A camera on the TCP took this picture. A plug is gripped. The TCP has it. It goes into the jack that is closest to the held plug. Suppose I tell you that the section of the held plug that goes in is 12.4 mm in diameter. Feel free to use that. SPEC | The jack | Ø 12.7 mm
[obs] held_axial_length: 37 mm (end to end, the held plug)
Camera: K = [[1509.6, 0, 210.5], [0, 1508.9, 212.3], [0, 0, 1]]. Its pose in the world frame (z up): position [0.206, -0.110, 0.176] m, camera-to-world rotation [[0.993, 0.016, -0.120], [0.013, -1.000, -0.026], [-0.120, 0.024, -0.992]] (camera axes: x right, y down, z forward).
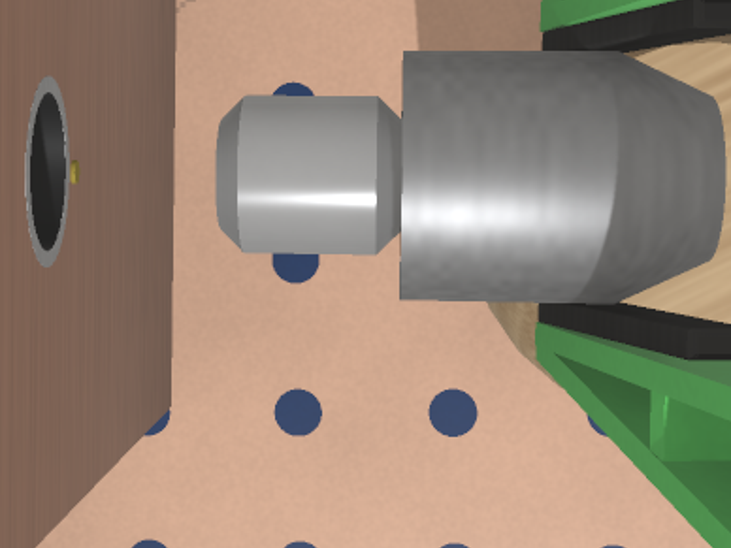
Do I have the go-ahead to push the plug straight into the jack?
Yes. It's lined up and straight, so guide it straight in.

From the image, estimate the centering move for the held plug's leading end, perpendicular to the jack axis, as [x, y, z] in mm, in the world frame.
[0.0, 0.0, -0.1]

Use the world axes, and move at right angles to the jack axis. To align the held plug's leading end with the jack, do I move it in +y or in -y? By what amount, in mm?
0.0 mm

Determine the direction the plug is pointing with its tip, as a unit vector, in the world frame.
[-1.00, 0.00, 0.00]

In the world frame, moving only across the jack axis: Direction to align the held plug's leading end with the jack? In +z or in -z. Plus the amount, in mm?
0.1 mm -z

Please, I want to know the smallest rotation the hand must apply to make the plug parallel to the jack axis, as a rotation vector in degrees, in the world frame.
[0, 0, 0]

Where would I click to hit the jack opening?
(48, 171)

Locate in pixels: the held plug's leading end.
(221, 174)

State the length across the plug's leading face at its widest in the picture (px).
109

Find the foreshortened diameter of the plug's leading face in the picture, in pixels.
12

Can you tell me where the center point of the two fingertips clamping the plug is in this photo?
(566, 177)

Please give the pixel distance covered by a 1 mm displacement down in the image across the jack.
12.5

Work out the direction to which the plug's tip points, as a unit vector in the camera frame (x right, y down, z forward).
[-0.99, -0.01, 0.12]

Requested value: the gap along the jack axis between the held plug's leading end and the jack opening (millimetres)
13.9

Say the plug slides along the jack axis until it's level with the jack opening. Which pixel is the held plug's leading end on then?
(48, 171)
